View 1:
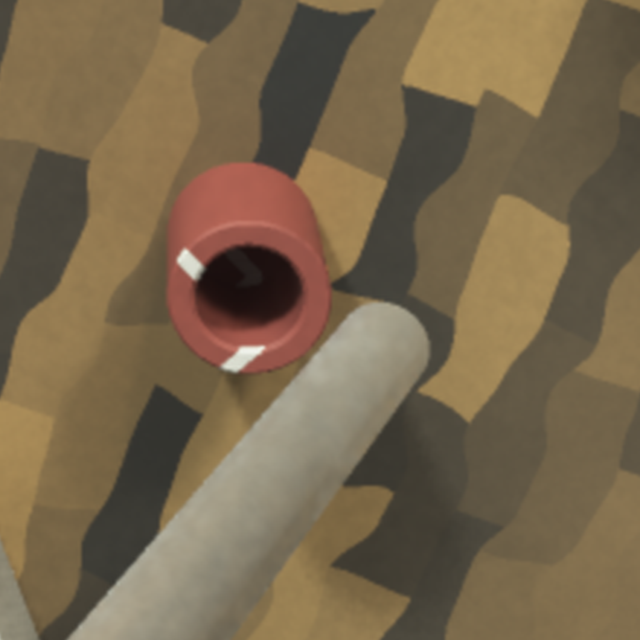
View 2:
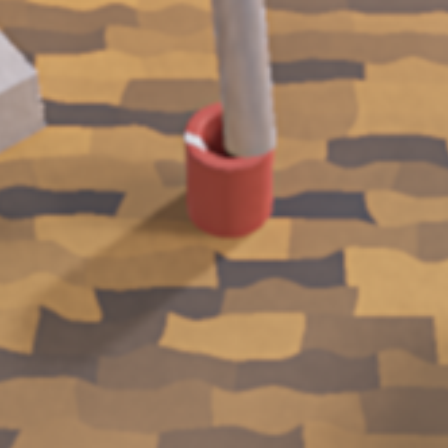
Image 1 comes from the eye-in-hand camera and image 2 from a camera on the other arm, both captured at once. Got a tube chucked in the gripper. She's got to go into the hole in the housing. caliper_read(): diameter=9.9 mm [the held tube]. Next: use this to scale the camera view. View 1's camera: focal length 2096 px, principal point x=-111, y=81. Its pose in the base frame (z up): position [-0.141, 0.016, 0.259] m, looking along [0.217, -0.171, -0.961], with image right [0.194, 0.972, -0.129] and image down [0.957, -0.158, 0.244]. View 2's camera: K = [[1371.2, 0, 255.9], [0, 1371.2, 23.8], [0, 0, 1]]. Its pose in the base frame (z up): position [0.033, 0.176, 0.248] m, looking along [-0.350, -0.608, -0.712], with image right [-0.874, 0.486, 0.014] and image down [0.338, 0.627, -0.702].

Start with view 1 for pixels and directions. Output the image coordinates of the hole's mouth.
x=249, y=299
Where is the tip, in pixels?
x=384, y=345
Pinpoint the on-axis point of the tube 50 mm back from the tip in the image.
x=243, y=524
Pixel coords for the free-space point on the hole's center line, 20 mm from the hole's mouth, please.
x=255, y=362
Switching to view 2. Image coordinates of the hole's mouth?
x=229, y=134
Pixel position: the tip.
x=250, y=143
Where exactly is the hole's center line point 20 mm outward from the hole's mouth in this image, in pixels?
x=229, y=70
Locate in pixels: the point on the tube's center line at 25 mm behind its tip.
x=239, y=31
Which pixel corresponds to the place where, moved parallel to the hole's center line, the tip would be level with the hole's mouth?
x=250, y=185
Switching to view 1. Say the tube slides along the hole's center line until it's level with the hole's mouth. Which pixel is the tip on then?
x=373, y=303
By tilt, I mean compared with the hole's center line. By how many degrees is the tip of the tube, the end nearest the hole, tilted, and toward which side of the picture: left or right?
19.1° to the right
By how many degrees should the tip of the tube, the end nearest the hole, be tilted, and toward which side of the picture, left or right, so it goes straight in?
19.1° to the left
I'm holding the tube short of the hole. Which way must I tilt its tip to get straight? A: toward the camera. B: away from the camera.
A
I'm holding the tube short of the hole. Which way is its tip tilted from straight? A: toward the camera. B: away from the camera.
B
